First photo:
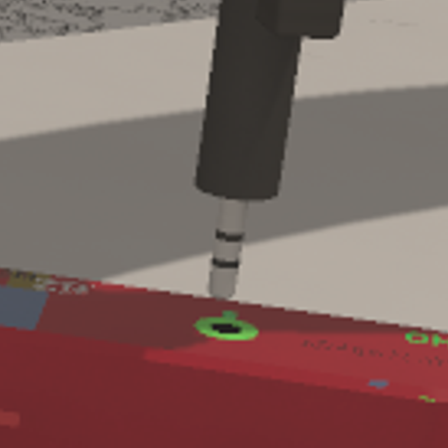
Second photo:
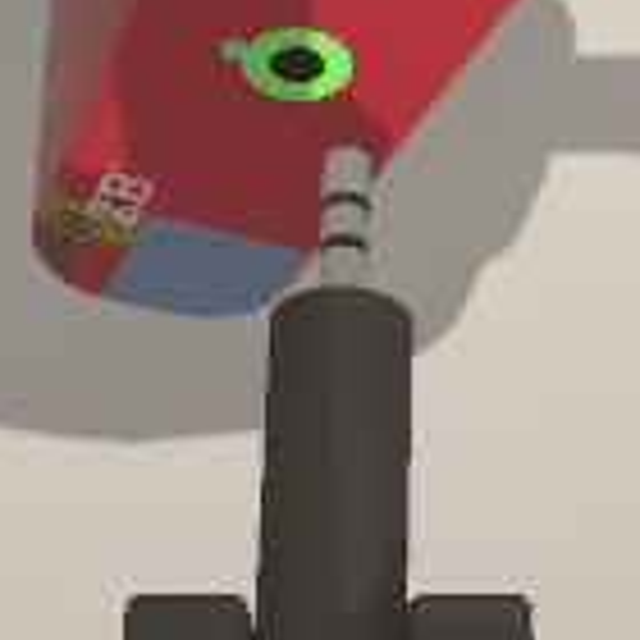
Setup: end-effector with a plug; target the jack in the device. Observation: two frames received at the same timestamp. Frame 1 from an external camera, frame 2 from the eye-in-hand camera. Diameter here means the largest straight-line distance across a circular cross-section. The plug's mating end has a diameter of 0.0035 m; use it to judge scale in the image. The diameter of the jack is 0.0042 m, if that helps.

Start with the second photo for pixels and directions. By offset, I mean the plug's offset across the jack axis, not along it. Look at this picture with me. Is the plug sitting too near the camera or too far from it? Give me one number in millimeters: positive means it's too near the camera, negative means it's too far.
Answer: -3 mm
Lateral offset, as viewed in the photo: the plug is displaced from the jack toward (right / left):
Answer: Right
